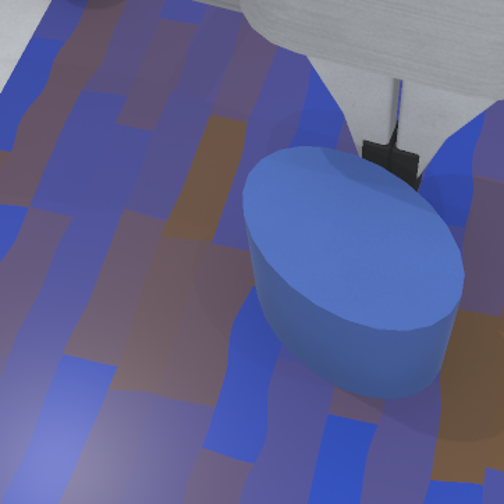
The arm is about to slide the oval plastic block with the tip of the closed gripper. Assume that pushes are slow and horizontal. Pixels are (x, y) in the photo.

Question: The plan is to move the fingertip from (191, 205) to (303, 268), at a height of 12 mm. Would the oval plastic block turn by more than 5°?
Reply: No
